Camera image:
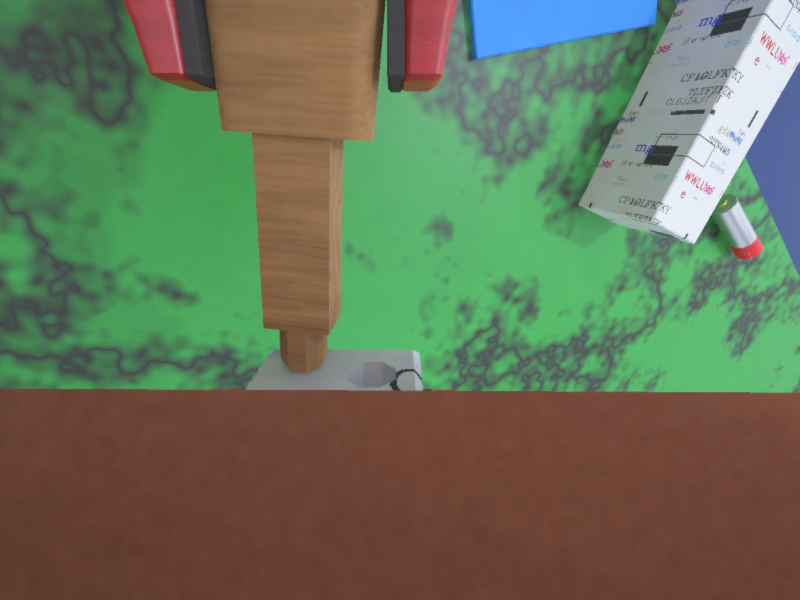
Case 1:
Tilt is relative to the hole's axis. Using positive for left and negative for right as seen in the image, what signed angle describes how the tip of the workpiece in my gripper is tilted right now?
3°
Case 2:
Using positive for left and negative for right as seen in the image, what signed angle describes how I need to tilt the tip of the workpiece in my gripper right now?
-3°
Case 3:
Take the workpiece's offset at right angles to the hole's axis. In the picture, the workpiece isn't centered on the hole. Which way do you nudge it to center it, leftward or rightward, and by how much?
Rightward, 12.3 mm
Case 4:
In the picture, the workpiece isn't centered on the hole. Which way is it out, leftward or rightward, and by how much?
Leftward, 12.3 mm
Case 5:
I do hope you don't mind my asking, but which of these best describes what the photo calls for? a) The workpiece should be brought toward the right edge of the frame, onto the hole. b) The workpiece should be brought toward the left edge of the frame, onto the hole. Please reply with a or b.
a
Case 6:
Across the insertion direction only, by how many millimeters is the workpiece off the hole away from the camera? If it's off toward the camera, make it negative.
+3.7 mm
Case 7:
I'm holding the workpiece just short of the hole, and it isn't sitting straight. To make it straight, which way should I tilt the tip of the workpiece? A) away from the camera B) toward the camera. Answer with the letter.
B
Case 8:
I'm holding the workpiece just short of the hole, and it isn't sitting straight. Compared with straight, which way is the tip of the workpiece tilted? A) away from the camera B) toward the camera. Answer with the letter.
A
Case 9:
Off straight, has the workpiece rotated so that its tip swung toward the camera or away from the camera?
Away from the camera
